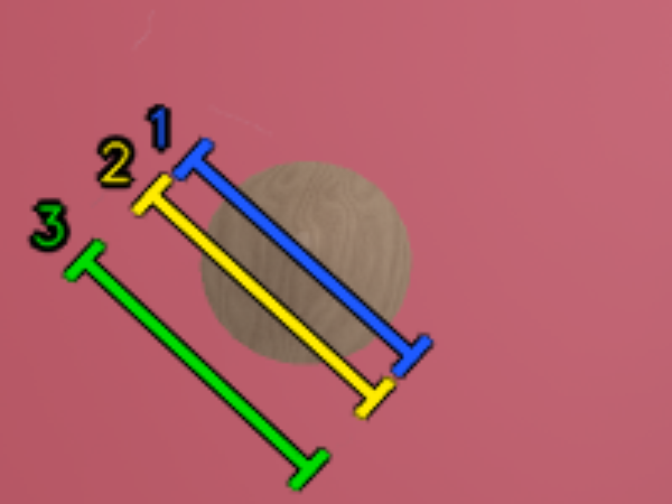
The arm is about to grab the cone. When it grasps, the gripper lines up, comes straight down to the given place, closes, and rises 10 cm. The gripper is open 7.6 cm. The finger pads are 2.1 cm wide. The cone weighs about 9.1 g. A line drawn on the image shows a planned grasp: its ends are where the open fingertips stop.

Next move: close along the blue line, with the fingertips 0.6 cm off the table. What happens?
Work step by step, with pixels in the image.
Open fingertips: (193, 159) and (412, 356)
Way in: clear.
The fingers overlap it by 1.2 cm from their tips.
They meet a corner or a slope.
That's too steep for friction to hold.
Answer: It slips out of the fingers as they lift.
